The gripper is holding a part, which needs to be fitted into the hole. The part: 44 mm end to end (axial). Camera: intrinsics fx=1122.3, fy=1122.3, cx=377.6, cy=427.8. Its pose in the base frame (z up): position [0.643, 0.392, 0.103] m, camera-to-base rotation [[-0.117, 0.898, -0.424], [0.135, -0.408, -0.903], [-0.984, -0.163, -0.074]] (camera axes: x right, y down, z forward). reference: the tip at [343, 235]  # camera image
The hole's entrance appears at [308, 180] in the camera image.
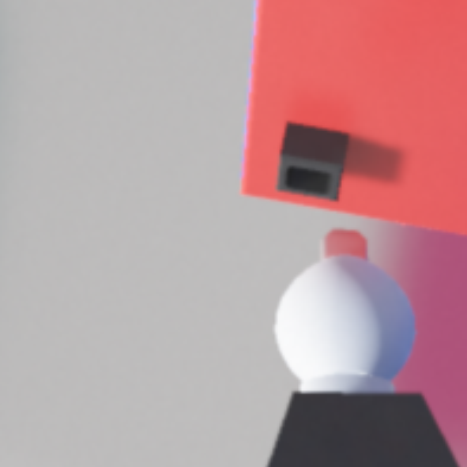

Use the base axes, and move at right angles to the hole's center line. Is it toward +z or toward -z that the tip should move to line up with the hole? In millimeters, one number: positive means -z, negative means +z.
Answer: -5.6

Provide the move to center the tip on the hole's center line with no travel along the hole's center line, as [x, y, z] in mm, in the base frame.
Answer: [0.5, -2.2, 5.6]

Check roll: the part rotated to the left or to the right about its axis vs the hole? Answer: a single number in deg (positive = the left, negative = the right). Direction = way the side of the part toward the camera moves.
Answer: 6

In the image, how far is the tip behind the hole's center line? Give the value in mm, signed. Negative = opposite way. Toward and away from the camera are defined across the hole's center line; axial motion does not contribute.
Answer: -2.3

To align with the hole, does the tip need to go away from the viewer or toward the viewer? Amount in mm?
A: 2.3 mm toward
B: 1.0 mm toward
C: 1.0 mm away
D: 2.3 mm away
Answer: D

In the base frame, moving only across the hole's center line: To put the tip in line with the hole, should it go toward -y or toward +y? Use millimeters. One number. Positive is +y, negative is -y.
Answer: -2.2

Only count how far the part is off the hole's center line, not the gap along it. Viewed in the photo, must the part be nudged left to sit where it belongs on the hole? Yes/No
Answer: Yes

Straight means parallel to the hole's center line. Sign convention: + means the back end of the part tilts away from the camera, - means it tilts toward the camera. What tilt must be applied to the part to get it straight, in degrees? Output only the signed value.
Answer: +2

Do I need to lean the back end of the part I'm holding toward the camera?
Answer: No.

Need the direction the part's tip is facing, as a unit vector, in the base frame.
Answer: [-0.96, -0.27, 0.12]

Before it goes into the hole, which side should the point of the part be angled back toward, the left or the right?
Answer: It should be angled back toward the right.

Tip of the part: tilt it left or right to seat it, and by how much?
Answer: Right by 7°

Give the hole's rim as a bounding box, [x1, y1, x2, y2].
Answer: [285, 166, 332, 194]

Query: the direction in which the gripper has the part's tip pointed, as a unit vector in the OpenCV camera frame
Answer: [-0.04, -0.77, 0.64]

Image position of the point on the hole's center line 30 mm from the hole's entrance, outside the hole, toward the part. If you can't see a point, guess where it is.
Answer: [277, 345]

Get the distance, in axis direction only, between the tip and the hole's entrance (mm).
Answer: 12.0

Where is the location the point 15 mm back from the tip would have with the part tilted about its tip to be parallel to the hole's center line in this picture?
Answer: [330, 321]

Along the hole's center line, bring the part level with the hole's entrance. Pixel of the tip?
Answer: [352, 174]
